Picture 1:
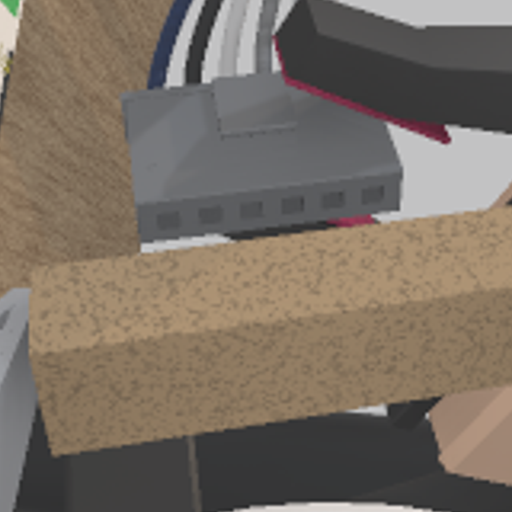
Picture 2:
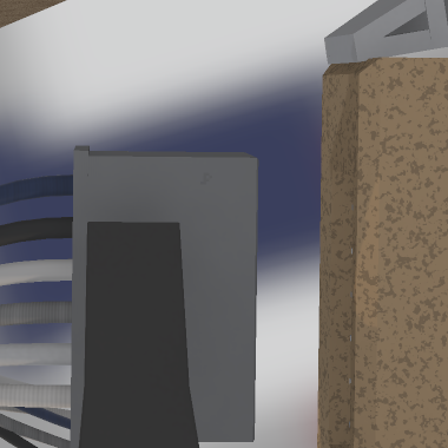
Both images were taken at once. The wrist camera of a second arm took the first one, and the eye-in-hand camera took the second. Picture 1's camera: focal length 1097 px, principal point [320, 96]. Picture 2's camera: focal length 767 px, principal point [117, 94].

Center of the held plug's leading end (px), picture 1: [272, 208]
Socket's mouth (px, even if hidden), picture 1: [301, 283]
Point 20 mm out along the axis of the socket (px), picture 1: [278, 186]
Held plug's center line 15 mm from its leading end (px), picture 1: [257, 141]
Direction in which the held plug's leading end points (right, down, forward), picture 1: [0.19, 0.62, -0.77]
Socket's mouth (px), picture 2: [340, 316]
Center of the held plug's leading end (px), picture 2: [251, 291]
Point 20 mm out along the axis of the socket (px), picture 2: [195, 316]
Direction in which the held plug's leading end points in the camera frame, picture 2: [1.00, 0.01, 0.02]
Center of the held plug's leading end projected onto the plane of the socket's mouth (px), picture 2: [331, 292]
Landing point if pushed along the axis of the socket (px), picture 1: [285, 266]
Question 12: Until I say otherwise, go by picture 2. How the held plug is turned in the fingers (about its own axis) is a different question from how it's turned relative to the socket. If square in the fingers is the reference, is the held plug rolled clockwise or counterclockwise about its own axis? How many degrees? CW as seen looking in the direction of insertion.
31° clockwise
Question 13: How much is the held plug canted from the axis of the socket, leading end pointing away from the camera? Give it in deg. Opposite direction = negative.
0
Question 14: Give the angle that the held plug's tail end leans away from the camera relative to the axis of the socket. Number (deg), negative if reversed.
0
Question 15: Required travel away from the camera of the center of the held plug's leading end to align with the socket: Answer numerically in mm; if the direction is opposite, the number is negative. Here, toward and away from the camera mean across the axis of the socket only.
-3.2
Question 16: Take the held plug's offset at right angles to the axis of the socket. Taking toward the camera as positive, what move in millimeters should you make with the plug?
3.2 mm
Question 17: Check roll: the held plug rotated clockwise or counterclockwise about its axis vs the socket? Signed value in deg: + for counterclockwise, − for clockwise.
0
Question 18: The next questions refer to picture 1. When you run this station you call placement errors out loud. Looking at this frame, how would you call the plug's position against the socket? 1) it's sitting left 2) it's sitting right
1
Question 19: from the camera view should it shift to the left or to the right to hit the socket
to the right
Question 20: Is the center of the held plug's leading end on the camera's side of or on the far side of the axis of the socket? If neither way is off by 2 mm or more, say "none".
Camera's side
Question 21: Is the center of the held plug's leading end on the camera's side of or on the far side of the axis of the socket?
Camera's side
